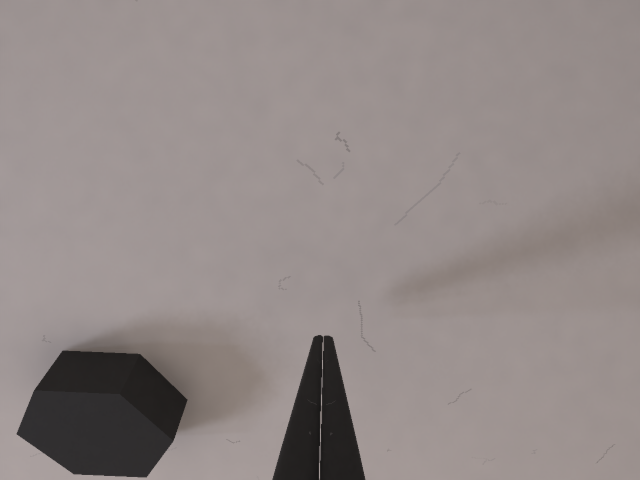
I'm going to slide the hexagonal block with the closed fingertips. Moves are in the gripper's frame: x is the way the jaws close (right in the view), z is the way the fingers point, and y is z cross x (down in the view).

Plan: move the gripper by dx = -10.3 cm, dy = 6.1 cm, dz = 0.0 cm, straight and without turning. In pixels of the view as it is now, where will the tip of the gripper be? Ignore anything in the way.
[24, 459]

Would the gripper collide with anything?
Yes.

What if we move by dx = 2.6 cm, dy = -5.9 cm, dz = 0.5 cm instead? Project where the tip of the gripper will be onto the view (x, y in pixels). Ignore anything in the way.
[452, 125]

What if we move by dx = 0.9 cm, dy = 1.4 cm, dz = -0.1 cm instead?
[353, 381]

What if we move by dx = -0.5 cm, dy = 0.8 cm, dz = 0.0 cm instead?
[305, 363]
